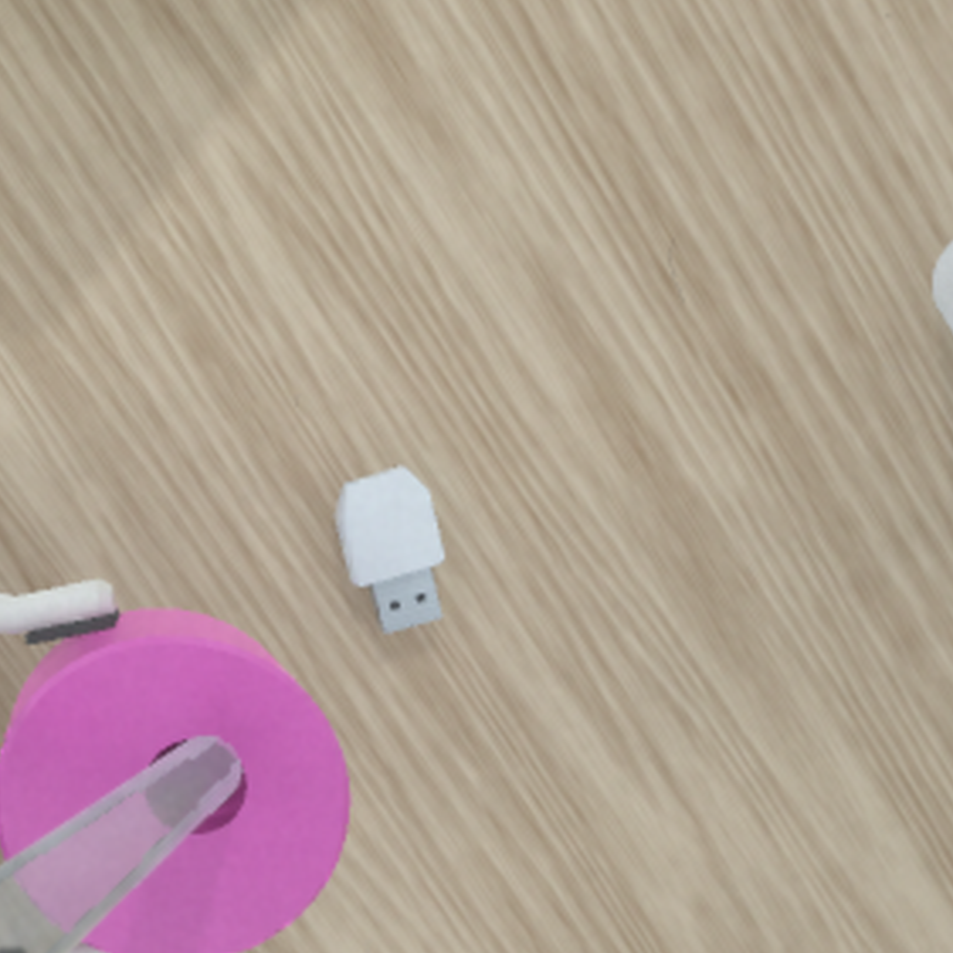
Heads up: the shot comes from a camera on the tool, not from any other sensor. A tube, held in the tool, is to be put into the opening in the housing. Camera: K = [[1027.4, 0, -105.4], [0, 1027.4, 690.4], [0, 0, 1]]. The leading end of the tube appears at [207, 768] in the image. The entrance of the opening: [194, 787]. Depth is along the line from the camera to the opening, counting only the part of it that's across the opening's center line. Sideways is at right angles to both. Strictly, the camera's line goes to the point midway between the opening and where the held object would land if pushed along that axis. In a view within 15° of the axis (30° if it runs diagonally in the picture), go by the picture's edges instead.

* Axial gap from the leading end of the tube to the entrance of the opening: 2.9 mm
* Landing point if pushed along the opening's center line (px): [205, 763]
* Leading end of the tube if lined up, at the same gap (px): [196, 792]
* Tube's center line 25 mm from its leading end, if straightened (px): [227, 821]

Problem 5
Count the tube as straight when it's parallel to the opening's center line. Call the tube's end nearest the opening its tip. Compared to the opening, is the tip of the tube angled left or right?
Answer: Right.

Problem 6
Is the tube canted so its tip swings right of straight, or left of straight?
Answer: Right

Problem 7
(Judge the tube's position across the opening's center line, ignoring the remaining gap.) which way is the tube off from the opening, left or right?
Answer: right

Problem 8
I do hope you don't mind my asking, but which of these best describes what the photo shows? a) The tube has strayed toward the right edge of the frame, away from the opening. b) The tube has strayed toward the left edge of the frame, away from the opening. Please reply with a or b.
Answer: a

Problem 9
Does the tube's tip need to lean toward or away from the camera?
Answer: It needs to lean toward the camera.

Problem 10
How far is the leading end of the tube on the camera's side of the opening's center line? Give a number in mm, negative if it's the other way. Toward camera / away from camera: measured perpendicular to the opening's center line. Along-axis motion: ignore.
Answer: +3.4

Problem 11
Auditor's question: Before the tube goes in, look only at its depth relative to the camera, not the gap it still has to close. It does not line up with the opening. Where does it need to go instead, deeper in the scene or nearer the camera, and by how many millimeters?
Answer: Deeper in the scene, 3.4 mm
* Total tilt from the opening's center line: 20 degrees
